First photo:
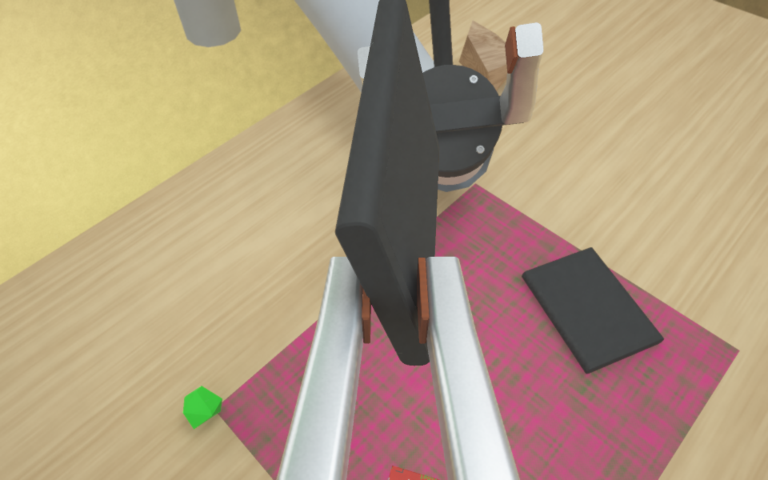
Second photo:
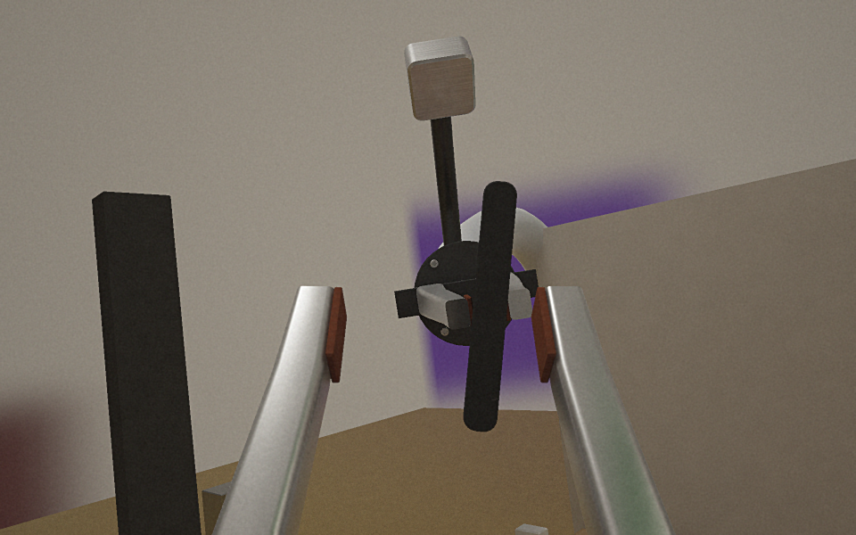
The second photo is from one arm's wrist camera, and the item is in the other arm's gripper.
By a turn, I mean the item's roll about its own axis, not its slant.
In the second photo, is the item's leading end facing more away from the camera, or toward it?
toward
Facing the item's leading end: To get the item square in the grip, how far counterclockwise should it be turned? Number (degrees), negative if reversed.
14
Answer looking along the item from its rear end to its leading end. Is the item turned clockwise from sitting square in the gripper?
no
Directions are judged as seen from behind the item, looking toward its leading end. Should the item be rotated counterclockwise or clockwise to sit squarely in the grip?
clockwise
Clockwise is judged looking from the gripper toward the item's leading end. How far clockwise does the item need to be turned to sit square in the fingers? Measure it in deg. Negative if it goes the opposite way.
14
